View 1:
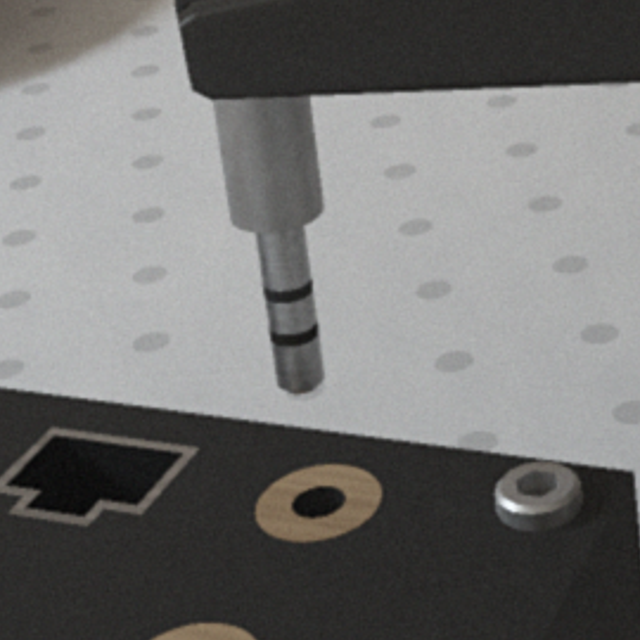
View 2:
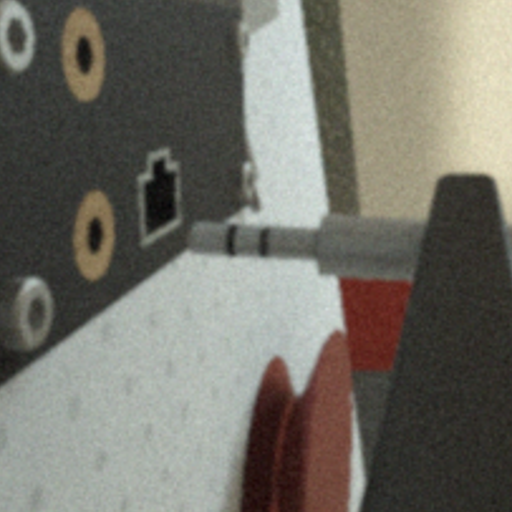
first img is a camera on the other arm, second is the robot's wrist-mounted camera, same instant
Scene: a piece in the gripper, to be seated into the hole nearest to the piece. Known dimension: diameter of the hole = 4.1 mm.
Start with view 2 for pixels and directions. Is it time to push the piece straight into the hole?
Not yet. Tilt the piece's rear end 2° toward the top of the picture, pivoting on its leading end. Then guide it straight in.
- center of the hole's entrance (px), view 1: [318, 502]
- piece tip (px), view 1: [301, 385]
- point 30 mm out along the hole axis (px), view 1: [255, 142]
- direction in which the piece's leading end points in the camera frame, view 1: [0.07, 0.93, 0.37]
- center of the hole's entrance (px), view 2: [94, 235]
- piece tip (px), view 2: [190, 238]
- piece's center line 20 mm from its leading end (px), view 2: [378, 247]
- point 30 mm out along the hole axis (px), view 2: [376, 238]
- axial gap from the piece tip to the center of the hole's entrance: 10.2 mm
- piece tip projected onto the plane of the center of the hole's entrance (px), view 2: [94, 237]
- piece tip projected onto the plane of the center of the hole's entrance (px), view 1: [322, 501]
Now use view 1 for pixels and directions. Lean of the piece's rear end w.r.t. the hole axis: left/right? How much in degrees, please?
right, 2°
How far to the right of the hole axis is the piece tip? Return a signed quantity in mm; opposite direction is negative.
0.3
